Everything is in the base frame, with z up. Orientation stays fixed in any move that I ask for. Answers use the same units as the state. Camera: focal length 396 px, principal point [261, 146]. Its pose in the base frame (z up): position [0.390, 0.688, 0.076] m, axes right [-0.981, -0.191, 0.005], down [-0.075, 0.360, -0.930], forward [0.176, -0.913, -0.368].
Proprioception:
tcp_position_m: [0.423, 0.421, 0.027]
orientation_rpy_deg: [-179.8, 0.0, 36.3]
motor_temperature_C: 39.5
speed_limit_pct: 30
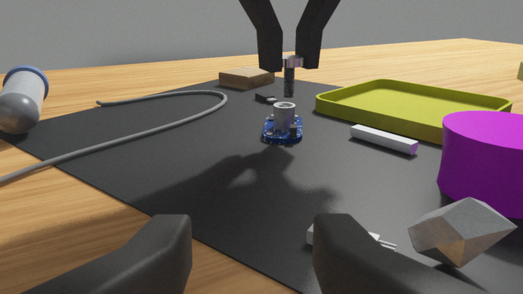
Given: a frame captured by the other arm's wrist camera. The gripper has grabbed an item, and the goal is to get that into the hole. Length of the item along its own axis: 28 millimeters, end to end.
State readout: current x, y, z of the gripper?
[0.423, 0.421, 0.027]
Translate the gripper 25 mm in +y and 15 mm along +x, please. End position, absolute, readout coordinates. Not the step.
[0.438, 0.446, 0.027]
